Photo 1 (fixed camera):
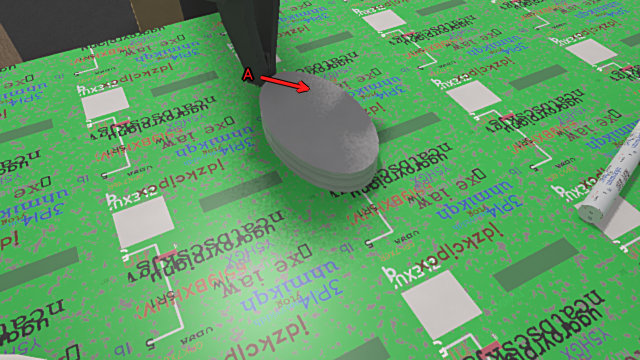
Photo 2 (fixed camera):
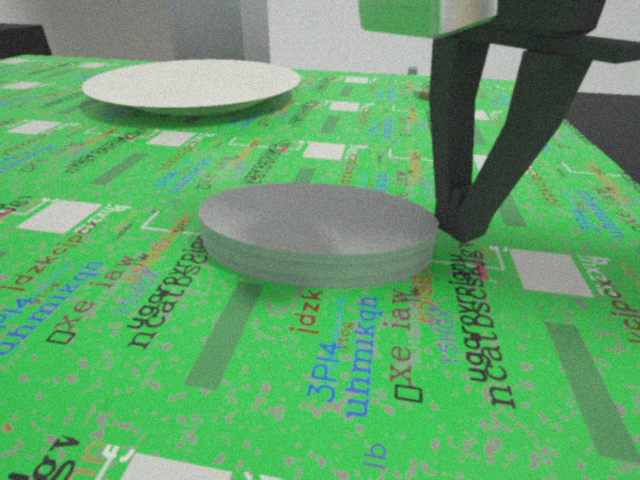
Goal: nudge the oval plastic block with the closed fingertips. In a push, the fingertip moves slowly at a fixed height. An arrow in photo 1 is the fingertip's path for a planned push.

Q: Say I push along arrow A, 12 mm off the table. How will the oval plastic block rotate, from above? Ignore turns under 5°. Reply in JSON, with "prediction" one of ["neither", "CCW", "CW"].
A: {"prediction": "CW"}
